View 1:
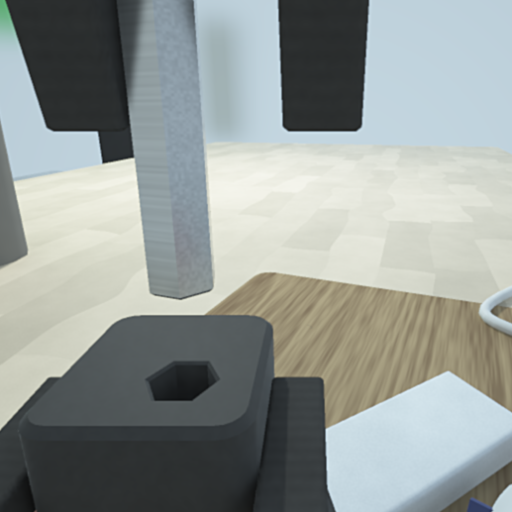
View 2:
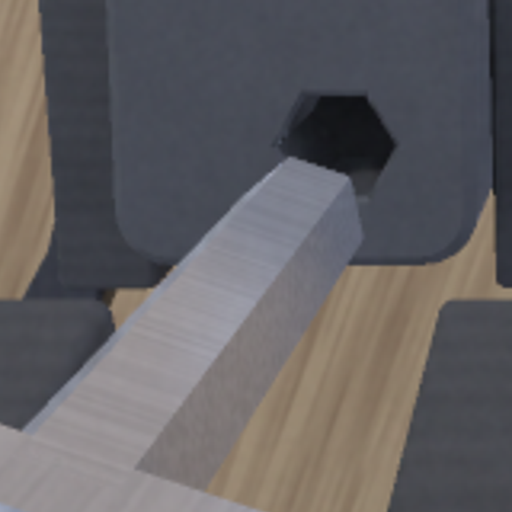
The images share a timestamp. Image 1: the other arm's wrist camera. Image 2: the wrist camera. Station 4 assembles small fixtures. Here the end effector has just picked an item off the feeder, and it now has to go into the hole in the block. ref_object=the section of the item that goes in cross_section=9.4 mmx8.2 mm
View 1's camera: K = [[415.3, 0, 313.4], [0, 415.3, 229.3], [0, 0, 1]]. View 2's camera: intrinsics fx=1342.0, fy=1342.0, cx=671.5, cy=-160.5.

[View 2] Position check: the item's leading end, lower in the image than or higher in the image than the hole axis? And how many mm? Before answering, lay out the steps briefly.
Tip at x=305, y=215, hole at x=335, y=147
Gap along the axis ≈ 14.8 mm
Pushed straight in, it lands at x=354, y=151
Its miss has a component of 4.0 px down in the image
Scale that way ≈ 11.51 px/mm
Offset = 4.0 / 11.51 = 0.3 mm
Answer: 0.3 mm lower

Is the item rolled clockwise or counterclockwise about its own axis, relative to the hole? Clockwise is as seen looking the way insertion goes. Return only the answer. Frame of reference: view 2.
Clockwise
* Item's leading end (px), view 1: x=184, y=287
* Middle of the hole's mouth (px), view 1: x=182, y=379
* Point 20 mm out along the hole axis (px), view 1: x=170, y=251
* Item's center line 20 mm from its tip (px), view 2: x=209, y=337
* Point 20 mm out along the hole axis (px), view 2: x=261, y=237
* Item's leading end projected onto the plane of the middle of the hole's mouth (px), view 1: x=192, y=380

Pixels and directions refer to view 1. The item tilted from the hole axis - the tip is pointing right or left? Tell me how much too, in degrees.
0 degrees
